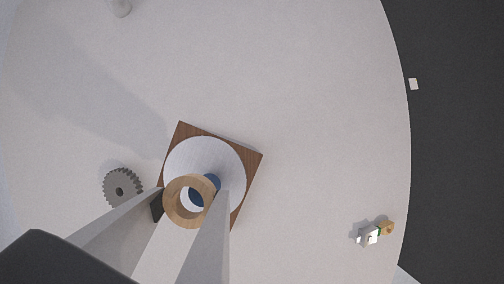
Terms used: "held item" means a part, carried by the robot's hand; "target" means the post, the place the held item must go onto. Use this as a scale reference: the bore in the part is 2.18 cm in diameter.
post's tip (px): (201, 194)
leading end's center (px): (194, 197)
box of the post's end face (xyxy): [188, 180, 214, 207]
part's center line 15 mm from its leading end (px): (188, 202)
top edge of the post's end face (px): (200, 180)
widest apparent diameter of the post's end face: 28 px
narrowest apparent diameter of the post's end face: 25 px
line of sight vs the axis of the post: 21.5°
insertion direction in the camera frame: [0.00, -0.04, 1.00]
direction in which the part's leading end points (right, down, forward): [-0.01, 0.04, 1.00]
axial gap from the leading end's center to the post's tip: 9.2 mm
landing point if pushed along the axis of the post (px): (197, 194)
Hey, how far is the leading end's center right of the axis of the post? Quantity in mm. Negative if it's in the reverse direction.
-2.9
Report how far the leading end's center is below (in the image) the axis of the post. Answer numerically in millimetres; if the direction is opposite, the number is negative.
0.3
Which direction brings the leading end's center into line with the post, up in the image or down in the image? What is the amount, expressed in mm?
up, 0.3 mm
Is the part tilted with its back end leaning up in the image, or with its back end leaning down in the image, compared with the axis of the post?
up
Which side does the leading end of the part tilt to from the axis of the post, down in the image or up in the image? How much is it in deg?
down, 4.2°
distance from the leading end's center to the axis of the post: 2.9 mm
